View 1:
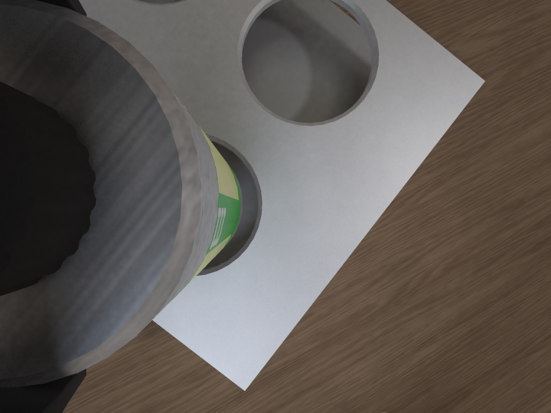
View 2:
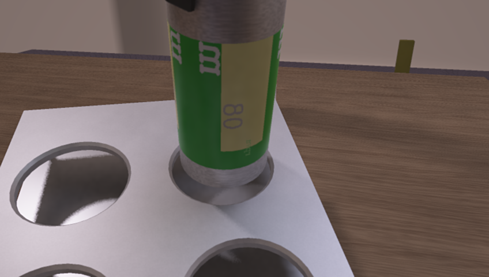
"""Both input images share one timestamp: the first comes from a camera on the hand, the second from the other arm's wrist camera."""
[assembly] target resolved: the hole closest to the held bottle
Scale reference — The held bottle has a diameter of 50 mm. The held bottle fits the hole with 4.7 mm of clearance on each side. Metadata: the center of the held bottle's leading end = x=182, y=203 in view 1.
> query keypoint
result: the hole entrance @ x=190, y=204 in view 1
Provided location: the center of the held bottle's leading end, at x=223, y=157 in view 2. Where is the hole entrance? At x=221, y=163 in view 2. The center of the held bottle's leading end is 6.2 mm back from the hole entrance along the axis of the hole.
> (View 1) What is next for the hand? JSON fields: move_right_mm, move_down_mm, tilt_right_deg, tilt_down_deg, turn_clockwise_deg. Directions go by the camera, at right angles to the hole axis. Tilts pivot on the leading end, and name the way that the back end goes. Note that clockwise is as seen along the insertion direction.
{"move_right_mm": 1.7, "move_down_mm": 0.1, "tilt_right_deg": 0, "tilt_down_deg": 0, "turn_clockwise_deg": 0}
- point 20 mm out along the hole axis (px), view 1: x=179, y=203
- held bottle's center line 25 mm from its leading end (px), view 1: x=167, y=202
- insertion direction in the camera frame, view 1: [-0.04, 0.00, 1.00]
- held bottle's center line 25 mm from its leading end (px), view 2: x=224, y=124
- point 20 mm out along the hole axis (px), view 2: x=222, y=138
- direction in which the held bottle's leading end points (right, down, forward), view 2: [-0.05, 0.75, 0.66]
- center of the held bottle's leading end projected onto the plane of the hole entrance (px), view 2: x=223, y=165
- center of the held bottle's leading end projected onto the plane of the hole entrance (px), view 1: x=186, y=204
